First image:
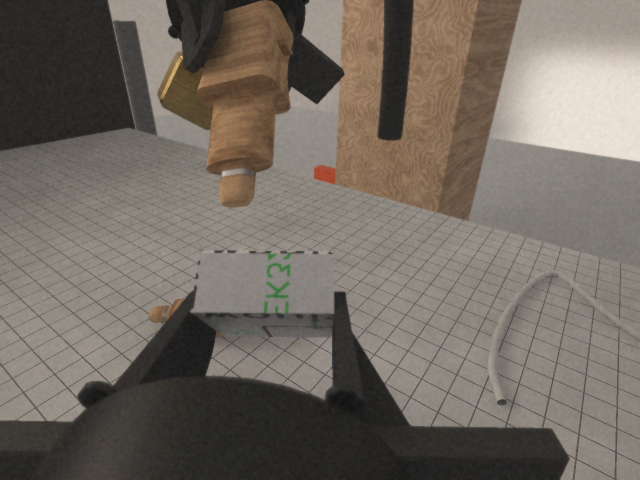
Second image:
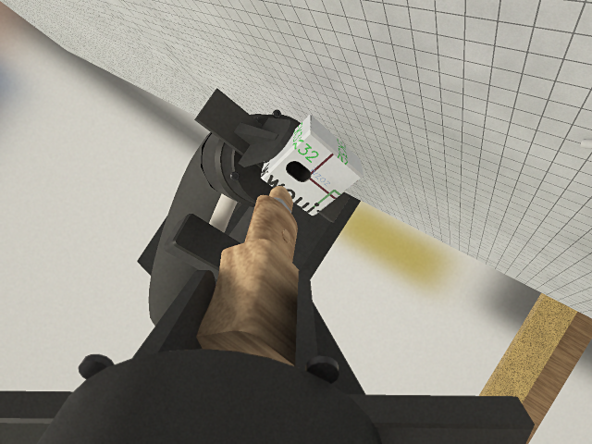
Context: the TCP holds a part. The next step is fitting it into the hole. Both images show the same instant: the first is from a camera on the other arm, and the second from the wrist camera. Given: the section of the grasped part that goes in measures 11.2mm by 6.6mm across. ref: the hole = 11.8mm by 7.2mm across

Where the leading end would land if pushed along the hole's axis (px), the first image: [228, 266]
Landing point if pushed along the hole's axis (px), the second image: [285, 166]
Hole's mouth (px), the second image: [298, 171]
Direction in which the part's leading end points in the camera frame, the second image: [0.12, -0.73, 0.68]
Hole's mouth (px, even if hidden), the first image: [250, 269]
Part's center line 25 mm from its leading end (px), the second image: [272, 242]
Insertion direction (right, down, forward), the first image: [-0.01, 0.91, -0.41]
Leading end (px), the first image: [235, 203]
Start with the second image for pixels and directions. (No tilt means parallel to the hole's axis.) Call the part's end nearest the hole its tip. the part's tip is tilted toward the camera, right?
yes
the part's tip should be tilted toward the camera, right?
no
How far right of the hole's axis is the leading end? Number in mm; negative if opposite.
-6
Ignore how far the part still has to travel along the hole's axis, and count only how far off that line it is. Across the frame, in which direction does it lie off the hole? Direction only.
left
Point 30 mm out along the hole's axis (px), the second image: [296, 215]
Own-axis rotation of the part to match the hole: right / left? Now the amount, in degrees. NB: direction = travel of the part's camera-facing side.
18 deg left
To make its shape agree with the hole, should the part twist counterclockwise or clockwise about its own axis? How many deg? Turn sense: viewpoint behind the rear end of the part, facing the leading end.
18 deg counterclockwise
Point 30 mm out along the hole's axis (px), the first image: [259, 180]
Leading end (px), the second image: [282, 193]
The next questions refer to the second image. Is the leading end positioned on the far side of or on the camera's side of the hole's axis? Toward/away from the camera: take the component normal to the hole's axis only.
Camera's side
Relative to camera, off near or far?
Near
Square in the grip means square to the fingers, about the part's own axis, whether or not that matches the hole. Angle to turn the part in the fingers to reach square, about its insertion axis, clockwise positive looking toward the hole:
+29°
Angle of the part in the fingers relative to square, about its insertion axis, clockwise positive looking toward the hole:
-29°
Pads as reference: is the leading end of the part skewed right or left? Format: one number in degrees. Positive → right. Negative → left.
6
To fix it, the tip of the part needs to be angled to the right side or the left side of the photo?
It needs to be angled to the left side.
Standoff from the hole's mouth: 20 mm
